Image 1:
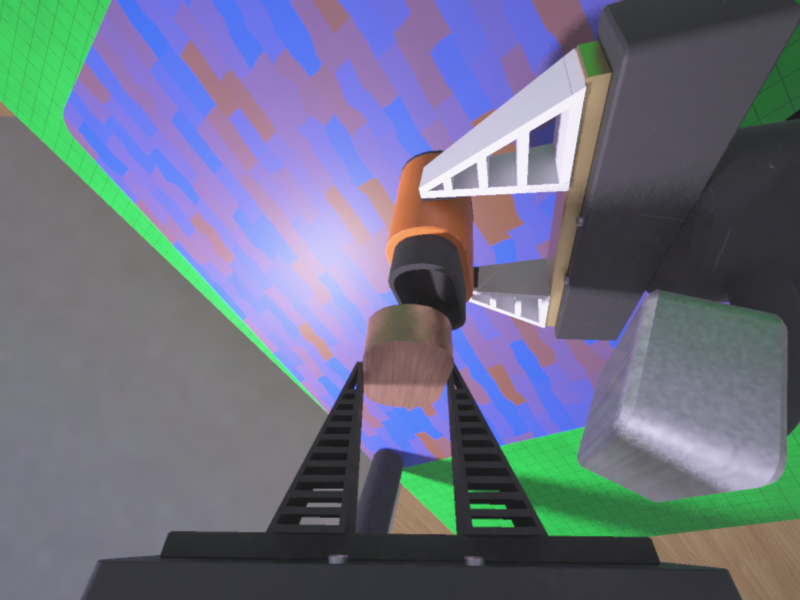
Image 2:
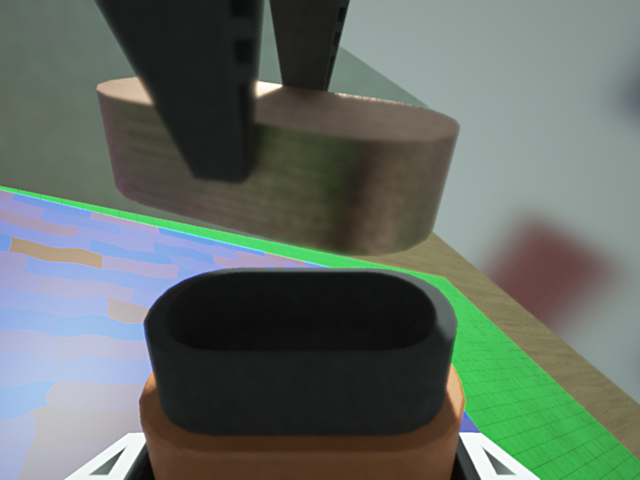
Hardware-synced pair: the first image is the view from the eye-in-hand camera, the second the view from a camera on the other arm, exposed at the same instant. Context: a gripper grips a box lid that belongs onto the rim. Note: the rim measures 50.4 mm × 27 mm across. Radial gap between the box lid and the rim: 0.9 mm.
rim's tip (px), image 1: [429, 303]
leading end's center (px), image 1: [406, 346]
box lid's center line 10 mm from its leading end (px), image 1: [405, 368]
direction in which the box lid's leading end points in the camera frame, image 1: [0.04, -0.76, 0.64]
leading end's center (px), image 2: [273, 190]
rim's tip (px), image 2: [302, 304]
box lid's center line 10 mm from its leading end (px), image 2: [275, 132]
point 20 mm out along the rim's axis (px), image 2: [299, 188]
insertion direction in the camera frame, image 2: [0.00, 0.92, 0.39]
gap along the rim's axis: 17 mm
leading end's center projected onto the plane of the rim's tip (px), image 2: [278, 277]
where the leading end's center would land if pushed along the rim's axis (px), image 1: [410, 310]
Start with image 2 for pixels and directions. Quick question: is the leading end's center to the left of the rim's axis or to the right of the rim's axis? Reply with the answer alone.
left
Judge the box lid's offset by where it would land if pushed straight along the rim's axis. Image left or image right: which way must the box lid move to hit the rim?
Image right
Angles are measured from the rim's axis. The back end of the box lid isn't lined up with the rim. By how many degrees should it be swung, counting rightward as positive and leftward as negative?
-4°
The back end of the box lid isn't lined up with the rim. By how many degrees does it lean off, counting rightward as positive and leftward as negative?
+4°
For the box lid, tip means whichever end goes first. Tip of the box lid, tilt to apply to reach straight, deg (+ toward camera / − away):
7°
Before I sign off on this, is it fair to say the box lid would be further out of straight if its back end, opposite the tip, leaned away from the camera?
No
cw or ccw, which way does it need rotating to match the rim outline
ccw
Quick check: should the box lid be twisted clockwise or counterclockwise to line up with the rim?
counterclockwise
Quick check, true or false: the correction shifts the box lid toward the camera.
True
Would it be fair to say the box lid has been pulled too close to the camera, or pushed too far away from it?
pushed
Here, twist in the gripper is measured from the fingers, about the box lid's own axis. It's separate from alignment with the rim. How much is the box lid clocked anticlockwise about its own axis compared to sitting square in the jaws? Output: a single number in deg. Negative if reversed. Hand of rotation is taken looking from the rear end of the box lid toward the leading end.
-5
